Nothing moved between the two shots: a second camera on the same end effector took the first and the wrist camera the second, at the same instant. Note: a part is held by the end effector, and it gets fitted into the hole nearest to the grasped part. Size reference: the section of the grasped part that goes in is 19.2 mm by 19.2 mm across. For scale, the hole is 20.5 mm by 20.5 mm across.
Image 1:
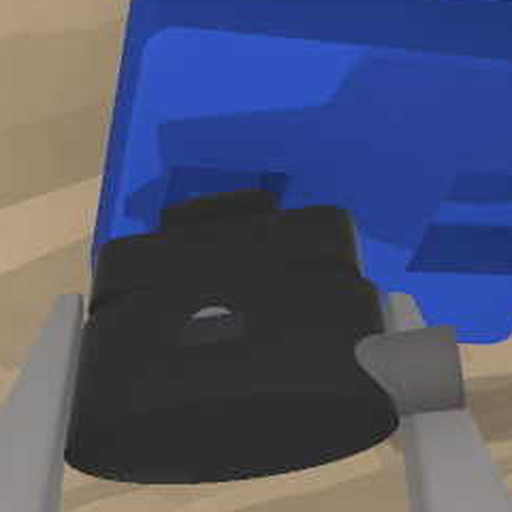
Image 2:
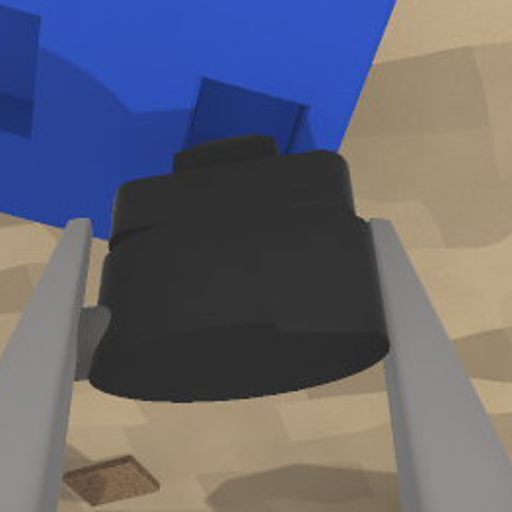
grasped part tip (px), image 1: (229, 212)
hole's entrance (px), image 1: (222, 214)
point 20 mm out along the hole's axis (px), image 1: (237, 300)
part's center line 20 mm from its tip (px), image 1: (228, 293)
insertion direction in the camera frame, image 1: [-0.14, -0.80, 0.59]
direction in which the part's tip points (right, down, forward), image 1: [0.00, -0.74, 0.68]
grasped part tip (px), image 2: (234, 156)
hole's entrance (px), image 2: (241, 137)
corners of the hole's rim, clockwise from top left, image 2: (201, 79), (305, 108), (278, 189), (181, 163)
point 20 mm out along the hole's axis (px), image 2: (226, 199)
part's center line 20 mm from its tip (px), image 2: (235, 229)
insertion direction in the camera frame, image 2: [0.14, -0.65, 0.74]
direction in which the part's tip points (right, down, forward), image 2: [0.00, -0.74, 0.68]
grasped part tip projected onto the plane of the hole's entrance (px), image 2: (236, 148)
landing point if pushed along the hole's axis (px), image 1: (227, 202)
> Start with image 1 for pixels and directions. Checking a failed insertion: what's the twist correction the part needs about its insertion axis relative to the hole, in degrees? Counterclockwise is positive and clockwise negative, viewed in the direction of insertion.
-25°
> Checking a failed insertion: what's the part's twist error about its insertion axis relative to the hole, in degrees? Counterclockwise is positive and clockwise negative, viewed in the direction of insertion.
25°
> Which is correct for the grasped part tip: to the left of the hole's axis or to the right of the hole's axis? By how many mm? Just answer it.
right, 1 mm
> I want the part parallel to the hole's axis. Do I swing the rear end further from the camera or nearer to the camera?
further
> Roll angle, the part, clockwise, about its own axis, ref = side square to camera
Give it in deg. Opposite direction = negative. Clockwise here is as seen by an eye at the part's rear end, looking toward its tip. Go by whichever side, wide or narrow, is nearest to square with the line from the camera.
-13
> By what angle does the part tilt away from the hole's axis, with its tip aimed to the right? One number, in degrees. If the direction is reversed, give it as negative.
7
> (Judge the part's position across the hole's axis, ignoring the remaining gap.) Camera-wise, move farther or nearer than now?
Farther
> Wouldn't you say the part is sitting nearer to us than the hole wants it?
Yes
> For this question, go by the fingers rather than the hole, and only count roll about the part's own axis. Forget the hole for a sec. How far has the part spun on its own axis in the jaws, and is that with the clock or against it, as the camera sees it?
12 degrees against the clock
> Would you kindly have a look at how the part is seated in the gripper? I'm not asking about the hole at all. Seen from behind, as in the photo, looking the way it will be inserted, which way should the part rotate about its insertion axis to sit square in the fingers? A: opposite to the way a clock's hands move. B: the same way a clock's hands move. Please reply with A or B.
B
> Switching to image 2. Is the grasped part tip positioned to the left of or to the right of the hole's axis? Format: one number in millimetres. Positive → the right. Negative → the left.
0
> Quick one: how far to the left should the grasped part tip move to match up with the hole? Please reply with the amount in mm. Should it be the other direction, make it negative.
0
